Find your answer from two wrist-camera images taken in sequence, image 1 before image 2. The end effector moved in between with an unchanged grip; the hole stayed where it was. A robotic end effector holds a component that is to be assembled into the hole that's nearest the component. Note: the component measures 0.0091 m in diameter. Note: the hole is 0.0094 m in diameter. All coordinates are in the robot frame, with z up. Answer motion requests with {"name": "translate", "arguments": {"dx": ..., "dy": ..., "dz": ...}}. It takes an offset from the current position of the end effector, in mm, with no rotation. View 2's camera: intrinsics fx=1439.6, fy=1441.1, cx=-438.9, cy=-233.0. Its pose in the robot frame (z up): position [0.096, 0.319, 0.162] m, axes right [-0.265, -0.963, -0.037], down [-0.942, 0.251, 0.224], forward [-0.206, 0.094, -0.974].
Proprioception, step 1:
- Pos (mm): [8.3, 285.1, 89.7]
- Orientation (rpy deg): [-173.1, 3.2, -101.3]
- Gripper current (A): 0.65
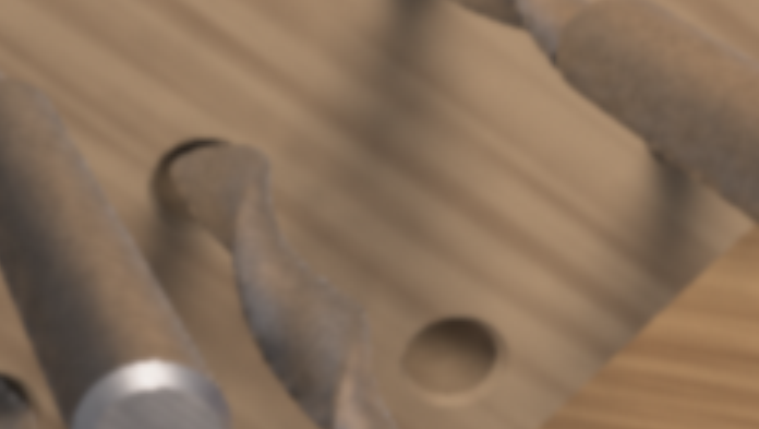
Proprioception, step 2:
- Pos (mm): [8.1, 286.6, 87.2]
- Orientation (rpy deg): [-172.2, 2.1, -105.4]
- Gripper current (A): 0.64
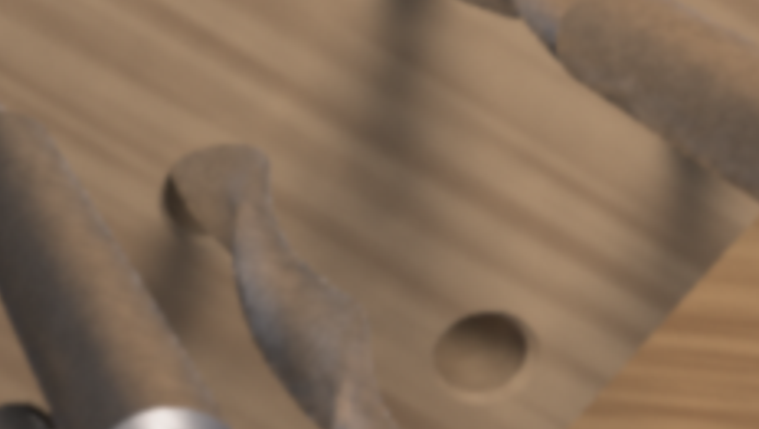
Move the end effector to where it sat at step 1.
{"name": "translate", "arguments": {"dx": 0.2, "dy": -1.5, "dz": 2.5}}
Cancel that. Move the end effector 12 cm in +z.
{"name": "translate", "arguments": {"dx": 0.0, "dy": 0.0, "dz": 120.0}}
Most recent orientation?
[-172.2, 2.1, -105.4]
